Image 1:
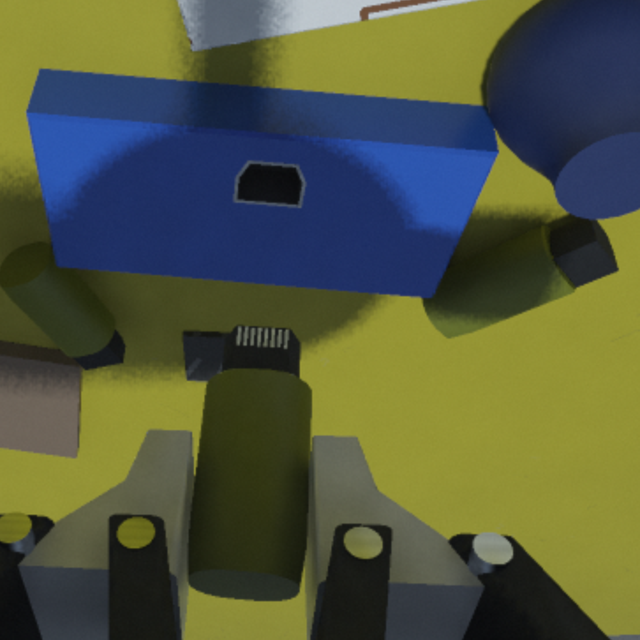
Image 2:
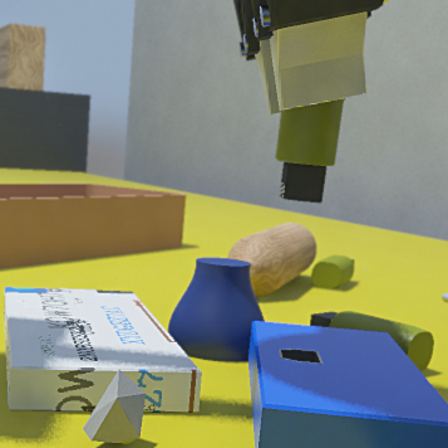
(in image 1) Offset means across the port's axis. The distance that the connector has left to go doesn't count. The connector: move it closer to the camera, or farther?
Farther
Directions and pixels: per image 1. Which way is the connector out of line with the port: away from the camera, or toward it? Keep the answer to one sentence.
It is out of line toward the camera.
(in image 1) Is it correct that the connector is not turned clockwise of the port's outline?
Yes
